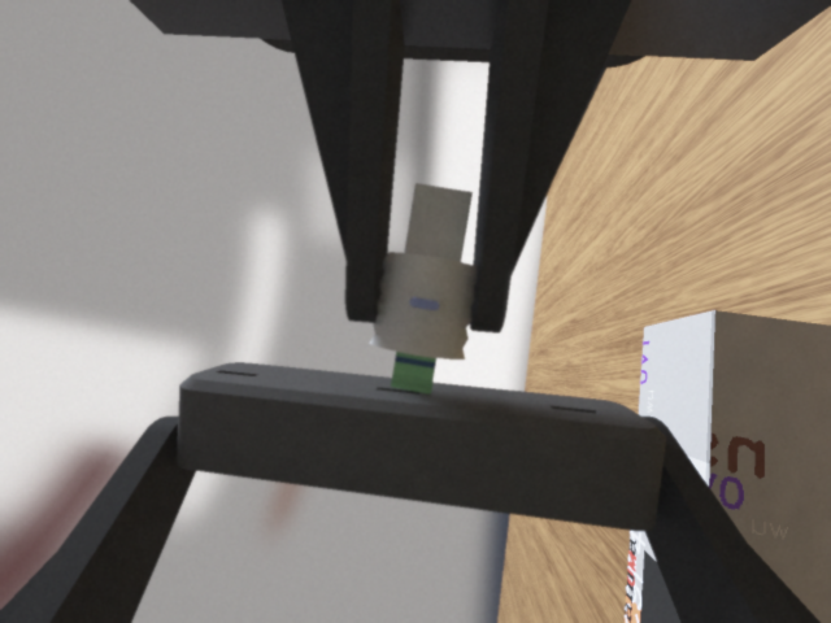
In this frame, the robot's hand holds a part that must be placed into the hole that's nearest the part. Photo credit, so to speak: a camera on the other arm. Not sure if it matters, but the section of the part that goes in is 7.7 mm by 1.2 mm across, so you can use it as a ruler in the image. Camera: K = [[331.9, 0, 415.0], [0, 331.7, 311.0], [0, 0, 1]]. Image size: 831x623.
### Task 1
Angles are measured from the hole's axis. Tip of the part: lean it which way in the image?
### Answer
Right

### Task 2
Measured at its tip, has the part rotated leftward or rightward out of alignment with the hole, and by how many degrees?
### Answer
Leftward, 5°

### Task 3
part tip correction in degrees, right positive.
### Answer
5

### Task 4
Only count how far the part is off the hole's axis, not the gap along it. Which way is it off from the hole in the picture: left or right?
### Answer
Right

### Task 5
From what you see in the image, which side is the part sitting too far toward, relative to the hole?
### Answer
The right

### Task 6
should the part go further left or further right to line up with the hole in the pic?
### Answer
further left
